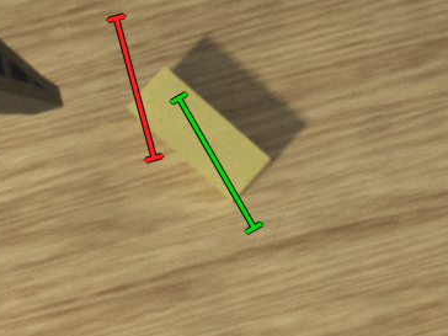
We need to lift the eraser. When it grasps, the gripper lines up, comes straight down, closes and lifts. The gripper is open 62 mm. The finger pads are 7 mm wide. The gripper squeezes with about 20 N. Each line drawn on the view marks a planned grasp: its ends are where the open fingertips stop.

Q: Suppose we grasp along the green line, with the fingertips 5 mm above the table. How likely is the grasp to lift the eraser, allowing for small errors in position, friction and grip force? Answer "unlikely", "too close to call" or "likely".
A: unlikely
